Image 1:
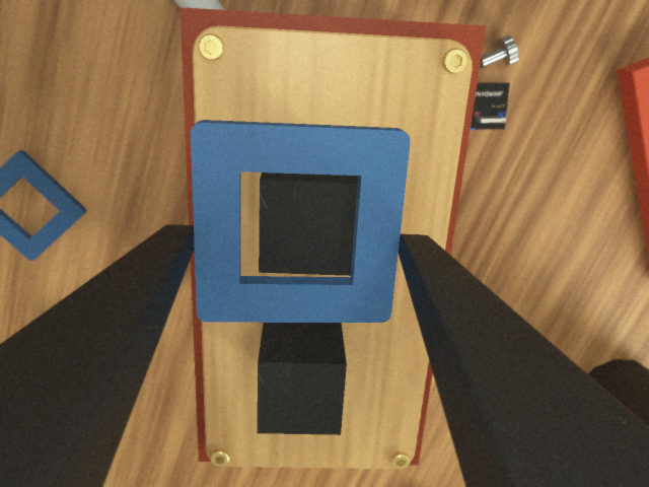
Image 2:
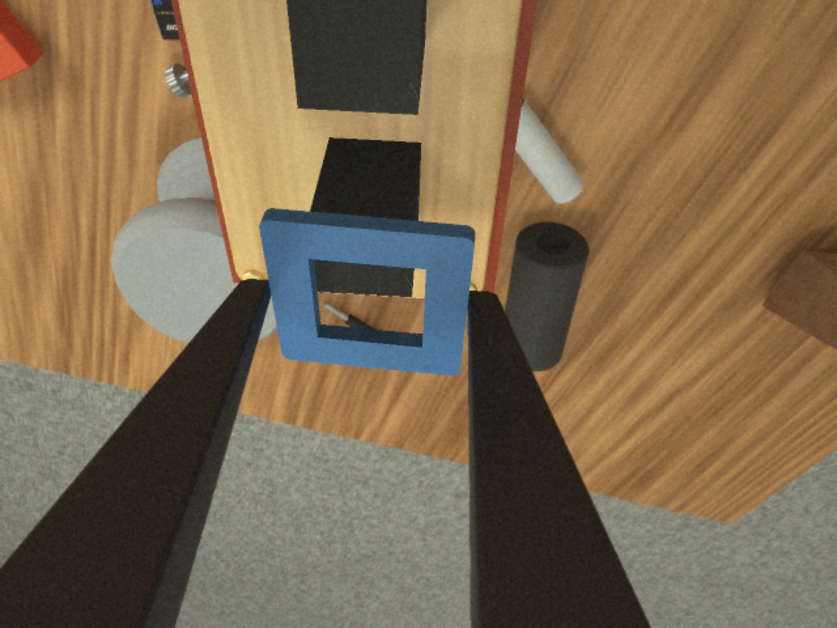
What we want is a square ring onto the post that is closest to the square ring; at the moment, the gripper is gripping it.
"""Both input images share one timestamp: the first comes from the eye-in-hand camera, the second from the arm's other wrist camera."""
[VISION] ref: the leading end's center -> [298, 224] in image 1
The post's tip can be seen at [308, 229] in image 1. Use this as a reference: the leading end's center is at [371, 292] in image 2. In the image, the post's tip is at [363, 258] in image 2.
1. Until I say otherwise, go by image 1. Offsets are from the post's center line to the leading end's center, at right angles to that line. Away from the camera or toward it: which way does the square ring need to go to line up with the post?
away
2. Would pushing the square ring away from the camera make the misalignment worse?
No
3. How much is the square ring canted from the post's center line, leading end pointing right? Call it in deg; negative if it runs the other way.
-3.0
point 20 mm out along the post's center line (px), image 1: [309, 262]
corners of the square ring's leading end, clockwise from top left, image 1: [193, 119], [406, 128], [386, 314], [199, 313]
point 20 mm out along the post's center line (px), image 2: [353, 318]
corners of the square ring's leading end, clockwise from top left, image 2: [262, 206], [476, 225], [460, 363], [286, 346]
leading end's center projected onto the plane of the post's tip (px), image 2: [374, 270]
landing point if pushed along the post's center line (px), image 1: [298, 214]
